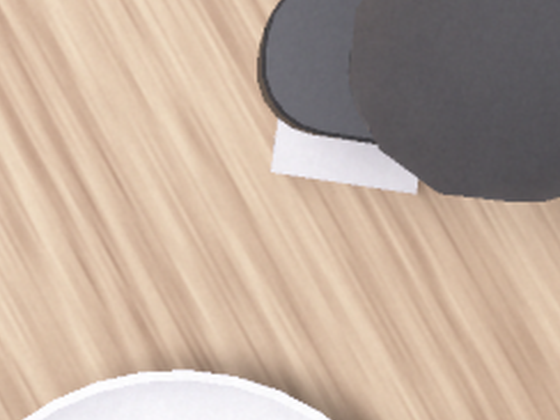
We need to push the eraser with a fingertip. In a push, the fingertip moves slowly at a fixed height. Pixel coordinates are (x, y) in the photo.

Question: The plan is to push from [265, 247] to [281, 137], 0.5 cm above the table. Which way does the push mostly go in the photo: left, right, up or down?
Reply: up

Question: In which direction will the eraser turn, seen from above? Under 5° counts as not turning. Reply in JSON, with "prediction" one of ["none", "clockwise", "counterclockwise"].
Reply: {"prediction": "clockwise"}
